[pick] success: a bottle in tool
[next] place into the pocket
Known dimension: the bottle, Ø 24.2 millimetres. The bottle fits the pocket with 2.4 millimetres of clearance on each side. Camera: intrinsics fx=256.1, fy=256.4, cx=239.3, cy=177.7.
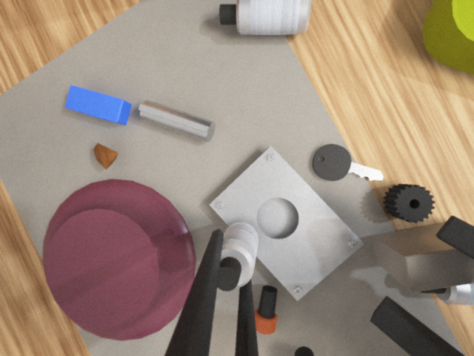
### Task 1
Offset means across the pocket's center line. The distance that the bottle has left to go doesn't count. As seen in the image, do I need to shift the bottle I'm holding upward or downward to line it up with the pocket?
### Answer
upward
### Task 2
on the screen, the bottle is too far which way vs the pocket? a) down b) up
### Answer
a
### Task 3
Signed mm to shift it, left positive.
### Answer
-25 mm
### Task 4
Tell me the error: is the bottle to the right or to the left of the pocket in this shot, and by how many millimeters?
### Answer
To the left, 25 millimeters
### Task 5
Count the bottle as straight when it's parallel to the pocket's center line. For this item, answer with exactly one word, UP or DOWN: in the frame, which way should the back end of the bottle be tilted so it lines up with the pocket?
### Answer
UP
